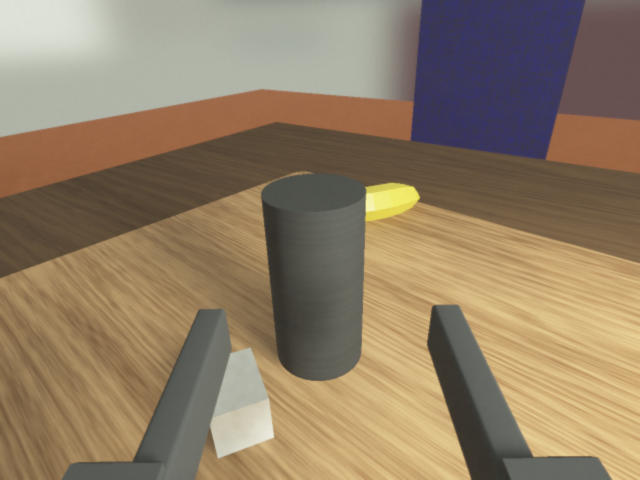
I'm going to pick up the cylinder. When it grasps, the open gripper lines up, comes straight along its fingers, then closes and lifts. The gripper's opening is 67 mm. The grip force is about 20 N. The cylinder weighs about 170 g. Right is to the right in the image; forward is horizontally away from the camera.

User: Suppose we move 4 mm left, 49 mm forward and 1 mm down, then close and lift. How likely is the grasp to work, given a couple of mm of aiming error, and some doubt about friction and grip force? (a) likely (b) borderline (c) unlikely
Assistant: c

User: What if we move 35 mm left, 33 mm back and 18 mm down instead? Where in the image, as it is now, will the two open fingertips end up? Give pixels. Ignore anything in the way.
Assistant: (94, 458) and (328, 455)

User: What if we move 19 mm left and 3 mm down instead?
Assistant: (173, 337) and (370, 334)
